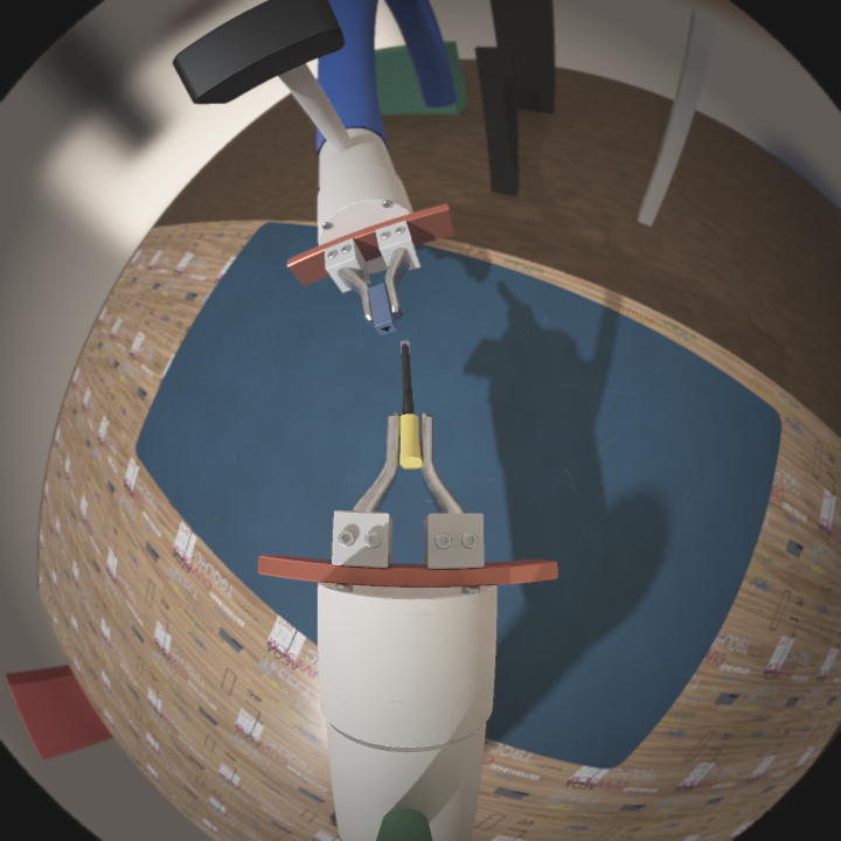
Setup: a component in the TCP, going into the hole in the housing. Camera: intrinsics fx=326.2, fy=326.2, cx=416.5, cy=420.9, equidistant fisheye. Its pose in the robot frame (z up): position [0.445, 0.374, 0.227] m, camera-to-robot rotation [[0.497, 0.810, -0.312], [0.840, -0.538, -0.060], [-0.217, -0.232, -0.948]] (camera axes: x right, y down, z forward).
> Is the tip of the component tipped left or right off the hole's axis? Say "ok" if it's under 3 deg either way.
right

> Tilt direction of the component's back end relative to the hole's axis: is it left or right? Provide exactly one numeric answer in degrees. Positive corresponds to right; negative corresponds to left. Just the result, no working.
-7

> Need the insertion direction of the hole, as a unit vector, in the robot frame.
[-0.95, 0.32, 0.00]

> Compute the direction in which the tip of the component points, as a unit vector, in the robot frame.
[-0.87, 0.37, -0.32]

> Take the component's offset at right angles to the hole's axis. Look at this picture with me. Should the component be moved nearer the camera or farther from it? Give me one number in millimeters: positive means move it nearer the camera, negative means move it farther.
-2.5 mm

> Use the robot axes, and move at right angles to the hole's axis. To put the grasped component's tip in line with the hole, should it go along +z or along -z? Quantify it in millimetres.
-z, 1.3 mm

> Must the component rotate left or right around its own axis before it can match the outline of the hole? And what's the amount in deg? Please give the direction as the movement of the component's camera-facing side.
Hard to tell from this view: somewhere between 21 deg left and 39 deg right. A closer look or another angle would help.

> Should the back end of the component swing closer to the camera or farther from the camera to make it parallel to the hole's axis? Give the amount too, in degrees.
farther, 18 deg

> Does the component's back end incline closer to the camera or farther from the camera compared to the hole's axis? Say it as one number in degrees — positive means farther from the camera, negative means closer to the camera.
-18
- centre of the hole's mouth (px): [386, 328]
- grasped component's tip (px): [405, 342]
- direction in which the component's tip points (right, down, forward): [-0.06, -0.83, 0.55]
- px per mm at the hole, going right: 2.1
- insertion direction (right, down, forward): [-0.21, -0.94, 0.28]
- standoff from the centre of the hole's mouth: 10.9 mm
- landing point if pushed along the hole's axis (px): [400, 322]
